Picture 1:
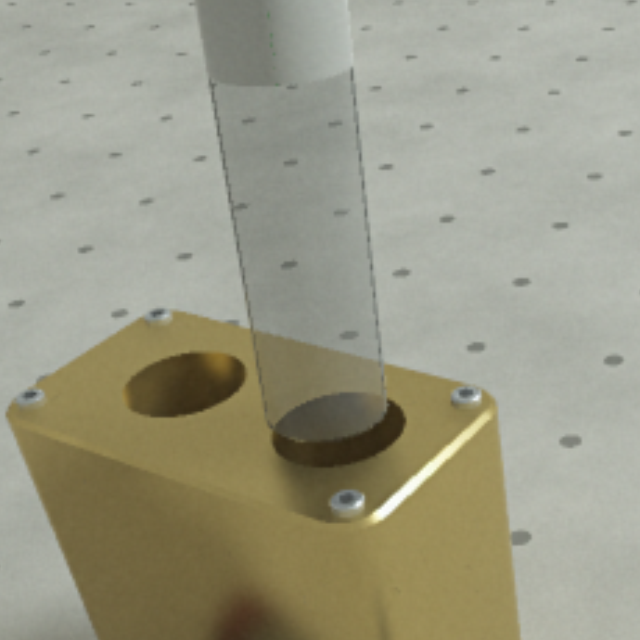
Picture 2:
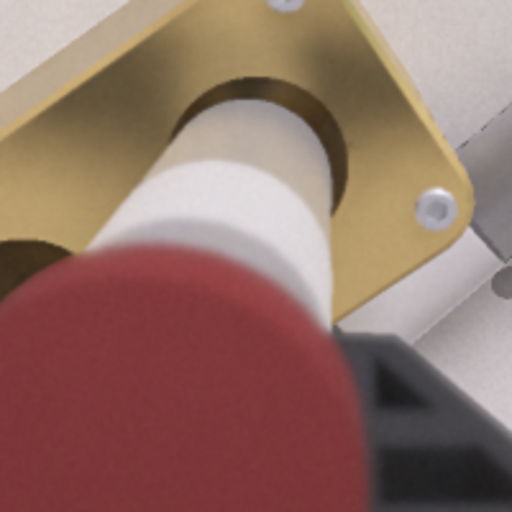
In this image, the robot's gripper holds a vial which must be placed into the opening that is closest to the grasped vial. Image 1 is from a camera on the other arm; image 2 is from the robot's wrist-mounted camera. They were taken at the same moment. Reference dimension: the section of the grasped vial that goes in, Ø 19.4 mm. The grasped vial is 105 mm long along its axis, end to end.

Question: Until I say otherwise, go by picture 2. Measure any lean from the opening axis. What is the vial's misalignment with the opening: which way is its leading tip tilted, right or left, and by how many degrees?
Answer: Right, 3 degrees

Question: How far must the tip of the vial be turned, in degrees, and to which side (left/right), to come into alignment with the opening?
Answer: 3 degrees, left

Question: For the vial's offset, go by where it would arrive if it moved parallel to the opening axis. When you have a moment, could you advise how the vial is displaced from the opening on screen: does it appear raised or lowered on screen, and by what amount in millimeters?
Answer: Lowered, 1.2 mm

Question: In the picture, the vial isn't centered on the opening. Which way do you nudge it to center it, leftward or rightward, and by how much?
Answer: Rightward, 1.1 mm

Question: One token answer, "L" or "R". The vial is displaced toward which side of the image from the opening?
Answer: L

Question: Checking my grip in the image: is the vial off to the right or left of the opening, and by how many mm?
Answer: Left, 1.1 mm

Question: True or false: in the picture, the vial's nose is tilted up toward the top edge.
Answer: False

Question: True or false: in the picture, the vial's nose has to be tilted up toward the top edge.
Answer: True

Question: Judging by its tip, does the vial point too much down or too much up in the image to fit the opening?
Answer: down
